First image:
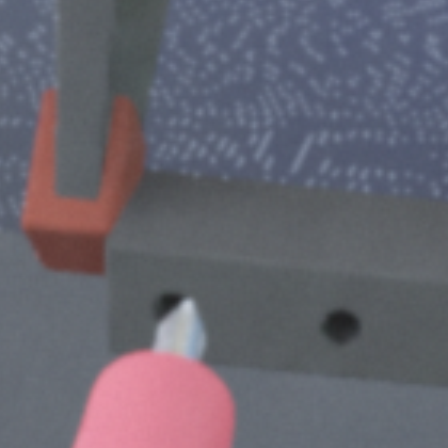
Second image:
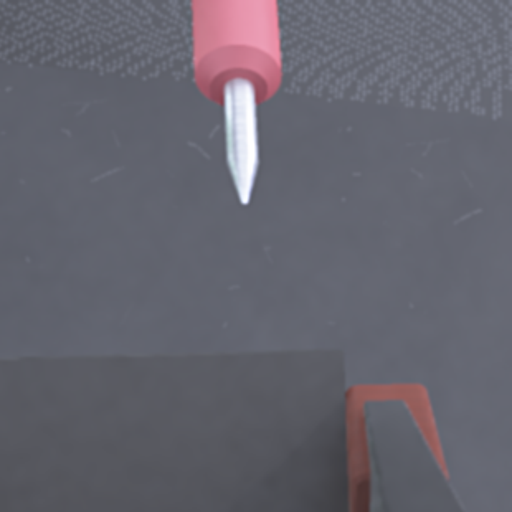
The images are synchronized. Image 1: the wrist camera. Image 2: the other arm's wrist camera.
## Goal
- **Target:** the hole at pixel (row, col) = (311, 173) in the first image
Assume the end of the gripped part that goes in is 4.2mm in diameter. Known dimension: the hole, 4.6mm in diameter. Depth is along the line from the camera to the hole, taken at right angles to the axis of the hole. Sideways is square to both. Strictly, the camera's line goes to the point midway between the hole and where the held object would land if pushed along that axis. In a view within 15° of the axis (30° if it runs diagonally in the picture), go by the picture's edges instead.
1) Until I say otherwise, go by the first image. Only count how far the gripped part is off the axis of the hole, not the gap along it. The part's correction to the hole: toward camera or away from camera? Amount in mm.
Away from camera, 11.9 mm.

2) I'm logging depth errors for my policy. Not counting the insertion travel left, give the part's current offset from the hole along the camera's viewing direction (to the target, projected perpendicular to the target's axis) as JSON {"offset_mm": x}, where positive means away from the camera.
{"offset_mm": -11.9}

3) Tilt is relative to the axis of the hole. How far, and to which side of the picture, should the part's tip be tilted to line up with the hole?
4° to the right

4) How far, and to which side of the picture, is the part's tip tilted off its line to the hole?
4° to the left

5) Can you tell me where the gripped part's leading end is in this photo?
[189, 303]

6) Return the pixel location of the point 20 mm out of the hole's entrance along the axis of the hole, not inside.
[139, 394]

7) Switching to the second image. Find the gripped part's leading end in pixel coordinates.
[244, 204]

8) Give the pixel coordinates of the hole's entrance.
[288, 364]

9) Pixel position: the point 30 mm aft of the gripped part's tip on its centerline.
[235, 22]

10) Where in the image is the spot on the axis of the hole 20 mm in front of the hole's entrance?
[286, 236]

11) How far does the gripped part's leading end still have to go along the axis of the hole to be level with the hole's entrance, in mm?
19.5 mm

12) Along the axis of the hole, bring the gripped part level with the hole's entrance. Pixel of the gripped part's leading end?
[244, 342]

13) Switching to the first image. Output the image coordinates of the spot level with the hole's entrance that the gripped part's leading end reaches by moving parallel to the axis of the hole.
[218, 228]

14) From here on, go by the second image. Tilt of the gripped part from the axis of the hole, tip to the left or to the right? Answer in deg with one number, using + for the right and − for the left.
3
